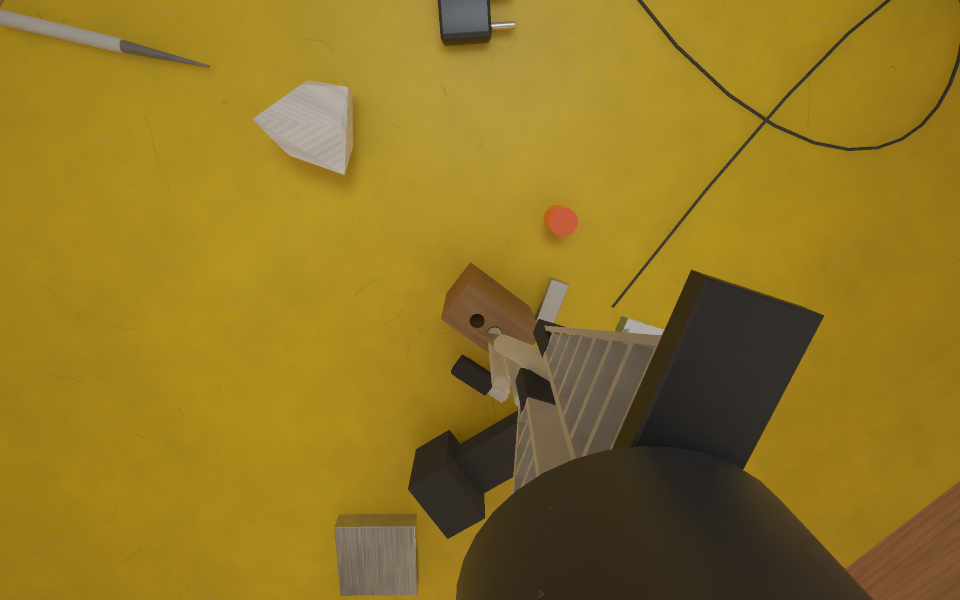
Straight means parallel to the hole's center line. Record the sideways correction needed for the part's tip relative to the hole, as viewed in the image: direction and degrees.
Right, 12°

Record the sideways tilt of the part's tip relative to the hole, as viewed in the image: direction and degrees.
Left, 12°

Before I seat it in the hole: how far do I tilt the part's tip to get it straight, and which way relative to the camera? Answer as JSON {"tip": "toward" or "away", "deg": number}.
{"tip": "toward", "deg": 12}

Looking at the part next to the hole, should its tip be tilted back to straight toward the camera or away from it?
Its tip should be tilted back toward the camera.

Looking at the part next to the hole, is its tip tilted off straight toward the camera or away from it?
Its tip is tilted off away from the camera.
